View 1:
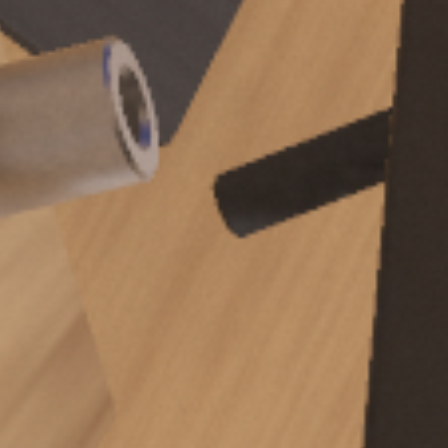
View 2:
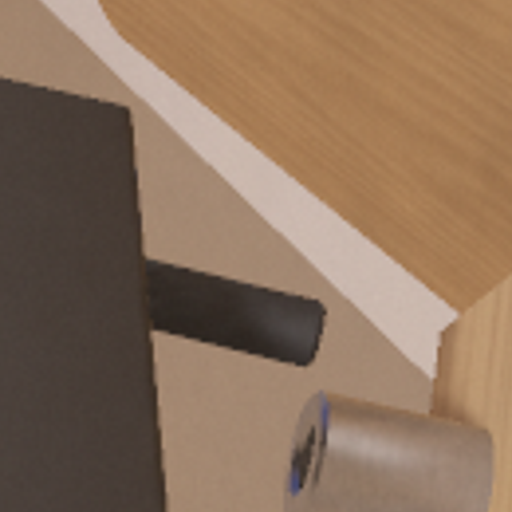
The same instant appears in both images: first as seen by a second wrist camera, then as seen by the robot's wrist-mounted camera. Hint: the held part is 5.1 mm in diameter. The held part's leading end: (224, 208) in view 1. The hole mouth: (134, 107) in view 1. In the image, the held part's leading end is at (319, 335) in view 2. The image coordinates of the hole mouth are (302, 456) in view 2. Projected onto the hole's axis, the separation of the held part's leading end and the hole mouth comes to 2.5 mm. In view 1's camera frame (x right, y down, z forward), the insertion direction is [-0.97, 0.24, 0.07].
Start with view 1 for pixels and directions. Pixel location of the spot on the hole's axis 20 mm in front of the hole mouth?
(403, 40)

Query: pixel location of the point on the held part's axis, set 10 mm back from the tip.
(347, 160)

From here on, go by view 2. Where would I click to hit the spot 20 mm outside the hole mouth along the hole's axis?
(53, 400)

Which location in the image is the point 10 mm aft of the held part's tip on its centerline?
(188, 303)

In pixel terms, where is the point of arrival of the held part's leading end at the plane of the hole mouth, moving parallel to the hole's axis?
(351, 343)

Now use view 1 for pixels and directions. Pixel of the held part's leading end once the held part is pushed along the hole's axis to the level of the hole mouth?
(192, 216)

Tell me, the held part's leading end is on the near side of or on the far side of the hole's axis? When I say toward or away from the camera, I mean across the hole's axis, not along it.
far side

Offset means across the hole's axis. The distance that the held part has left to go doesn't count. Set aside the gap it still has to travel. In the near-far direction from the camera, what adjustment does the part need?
Move it nearer the camera.

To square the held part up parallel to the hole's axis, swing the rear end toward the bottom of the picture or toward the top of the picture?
down

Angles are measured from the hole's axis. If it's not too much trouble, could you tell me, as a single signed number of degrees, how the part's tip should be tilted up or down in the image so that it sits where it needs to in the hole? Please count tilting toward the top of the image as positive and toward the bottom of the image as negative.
+7°

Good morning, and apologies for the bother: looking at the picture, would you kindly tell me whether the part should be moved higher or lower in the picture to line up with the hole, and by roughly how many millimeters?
Higher, by 8.8 mm

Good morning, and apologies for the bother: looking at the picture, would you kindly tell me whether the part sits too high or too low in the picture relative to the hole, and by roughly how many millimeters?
Too low, by 8.8 mm
